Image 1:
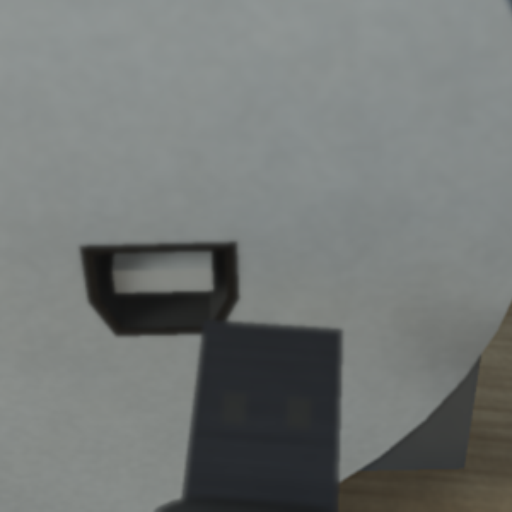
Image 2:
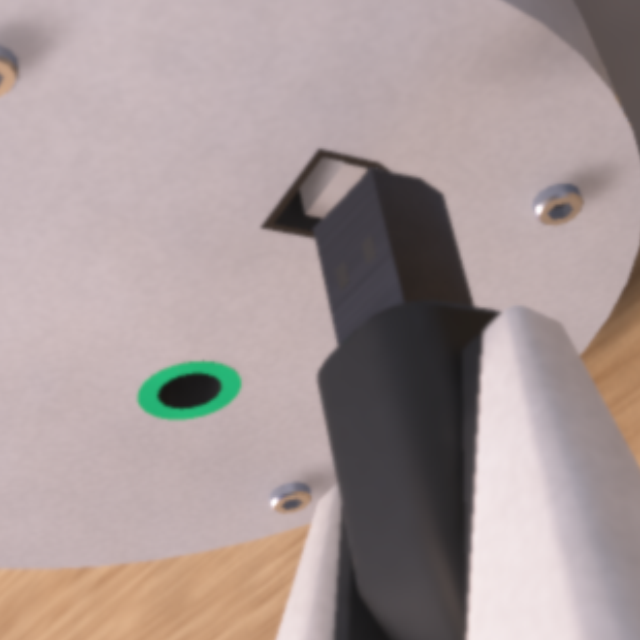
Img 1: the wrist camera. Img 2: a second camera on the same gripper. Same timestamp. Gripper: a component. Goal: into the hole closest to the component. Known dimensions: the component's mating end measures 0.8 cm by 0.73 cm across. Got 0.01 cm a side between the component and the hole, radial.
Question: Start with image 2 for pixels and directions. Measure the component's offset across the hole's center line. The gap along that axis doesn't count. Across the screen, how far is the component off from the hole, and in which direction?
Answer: 3.1 mm to the right

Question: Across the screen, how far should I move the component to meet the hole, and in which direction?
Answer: 3.1 mm to the left

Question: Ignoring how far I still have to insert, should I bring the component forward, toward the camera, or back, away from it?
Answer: I should bring it back.

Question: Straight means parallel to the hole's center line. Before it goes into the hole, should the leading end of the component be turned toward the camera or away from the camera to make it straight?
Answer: away

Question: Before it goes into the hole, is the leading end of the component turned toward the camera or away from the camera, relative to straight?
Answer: toward

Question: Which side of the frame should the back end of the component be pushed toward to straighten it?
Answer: Right

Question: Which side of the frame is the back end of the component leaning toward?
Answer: Left
